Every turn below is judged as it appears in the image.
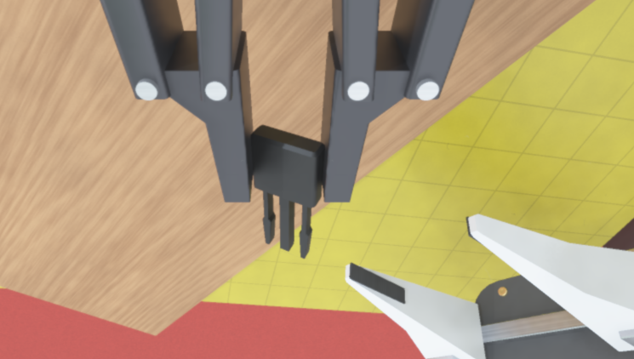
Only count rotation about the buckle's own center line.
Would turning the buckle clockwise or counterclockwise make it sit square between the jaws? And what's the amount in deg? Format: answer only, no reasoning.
counterclockwise, 27°
